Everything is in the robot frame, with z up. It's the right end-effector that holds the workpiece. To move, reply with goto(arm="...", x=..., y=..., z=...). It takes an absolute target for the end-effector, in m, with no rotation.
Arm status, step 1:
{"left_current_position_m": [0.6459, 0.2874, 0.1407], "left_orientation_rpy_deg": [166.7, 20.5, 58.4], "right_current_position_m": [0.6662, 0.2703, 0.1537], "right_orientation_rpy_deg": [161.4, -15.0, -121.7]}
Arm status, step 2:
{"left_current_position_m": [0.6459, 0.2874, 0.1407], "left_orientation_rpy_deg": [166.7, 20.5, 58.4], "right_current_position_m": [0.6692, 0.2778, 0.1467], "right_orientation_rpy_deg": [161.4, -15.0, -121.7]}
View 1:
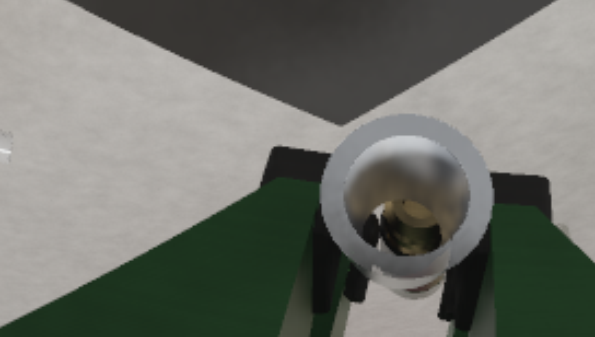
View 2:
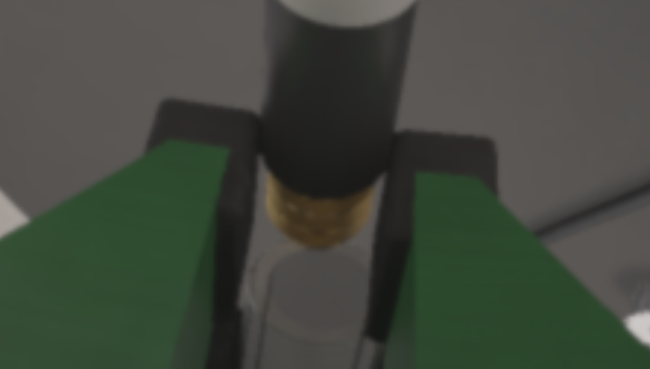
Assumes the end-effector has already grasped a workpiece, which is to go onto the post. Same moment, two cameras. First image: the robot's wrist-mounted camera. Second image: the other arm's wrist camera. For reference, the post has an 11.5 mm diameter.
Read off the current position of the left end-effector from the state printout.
[0.6459, 0.2874, 0.1407]
